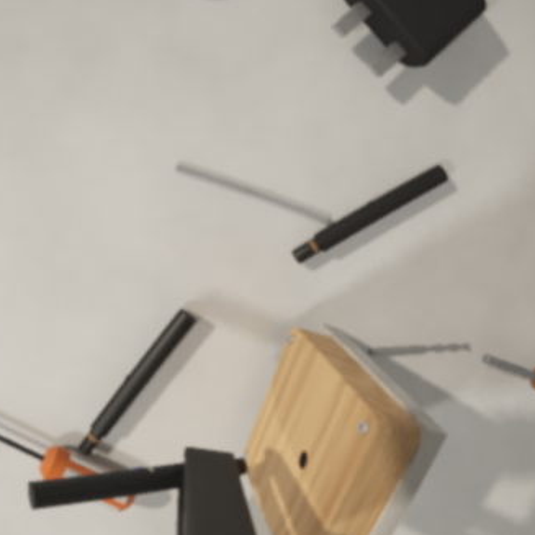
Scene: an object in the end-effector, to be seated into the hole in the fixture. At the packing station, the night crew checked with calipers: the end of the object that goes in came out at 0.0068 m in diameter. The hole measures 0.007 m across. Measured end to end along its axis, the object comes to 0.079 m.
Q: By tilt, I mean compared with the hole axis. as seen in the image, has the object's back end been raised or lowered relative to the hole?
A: it's been lowered.
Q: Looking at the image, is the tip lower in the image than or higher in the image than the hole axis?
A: lower
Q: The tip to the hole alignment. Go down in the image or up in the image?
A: up
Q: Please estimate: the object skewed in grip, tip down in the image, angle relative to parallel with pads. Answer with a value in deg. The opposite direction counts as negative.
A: 0
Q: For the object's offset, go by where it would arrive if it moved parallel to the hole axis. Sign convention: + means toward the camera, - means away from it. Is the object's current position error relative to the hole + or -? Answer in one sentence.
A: The error is -.
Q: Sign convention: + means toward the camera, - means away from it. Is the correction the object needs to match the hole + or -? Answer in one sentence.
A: The correction is +.
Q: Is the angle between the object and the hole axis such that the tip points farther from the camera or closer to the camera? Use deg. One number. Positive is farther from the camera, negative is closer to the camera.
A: 13
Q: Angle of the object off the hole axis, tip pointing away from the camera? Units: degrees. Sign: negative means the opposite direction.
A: 13
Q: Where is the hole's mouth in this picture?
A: (303, 459)
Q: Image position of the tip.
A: (242, 466)
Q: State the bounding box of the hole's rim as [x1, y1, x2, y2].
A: [298, 450, 307, 469]
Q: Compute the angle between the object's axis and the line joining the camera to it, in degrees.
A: 57 degrees
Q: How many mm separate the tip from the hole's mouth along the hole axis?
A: 19 mm
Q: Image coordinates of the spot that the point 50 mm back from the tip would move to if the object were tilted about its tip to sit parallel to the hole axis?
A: (110, 443)
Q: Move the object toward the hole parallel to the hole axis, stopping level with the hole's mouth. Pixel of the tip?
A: (287, 473)
